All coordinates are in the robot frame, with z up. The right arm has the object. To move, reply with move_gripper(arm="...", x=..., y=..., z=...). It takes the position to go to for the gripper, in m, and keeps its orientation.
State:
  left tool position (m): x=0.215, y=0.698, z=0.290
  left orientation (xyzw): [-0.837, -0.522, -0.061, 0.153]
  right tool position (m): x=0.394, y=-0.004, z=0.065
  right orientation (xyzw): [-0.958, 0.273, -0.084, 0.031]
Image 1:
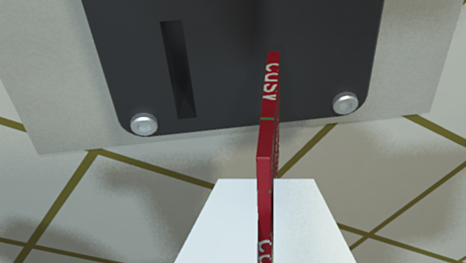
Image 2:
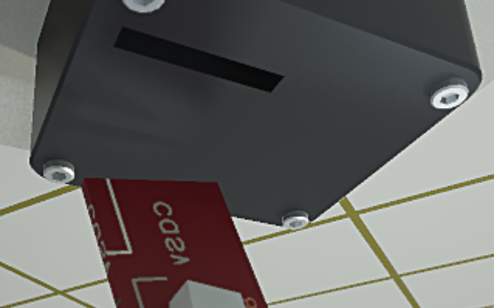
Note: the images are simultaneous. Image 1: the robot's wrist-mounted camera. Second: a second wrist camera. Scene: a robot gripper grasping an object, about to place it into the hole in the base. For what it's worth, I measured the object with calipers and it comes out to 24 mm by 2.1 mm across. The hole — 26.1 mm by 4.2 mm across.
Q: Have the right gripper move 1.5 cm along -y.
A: move_gripper(arm="right", x=0.394, y=-0.019, z=0.065)
